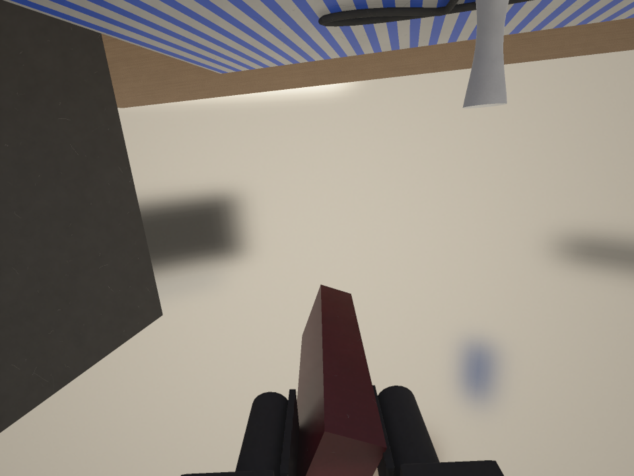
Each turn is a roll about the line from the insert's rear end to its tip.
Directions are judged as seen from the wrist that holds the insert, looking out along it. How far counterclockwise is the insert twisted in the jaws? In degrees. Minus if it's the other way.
-21.9

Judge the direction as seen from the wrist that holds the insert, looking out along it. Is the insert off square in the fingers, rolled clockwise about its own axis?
yes

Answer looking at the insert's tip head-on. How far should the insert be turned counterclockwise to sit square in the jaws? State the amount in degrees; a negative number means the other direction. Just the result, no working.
-21.9
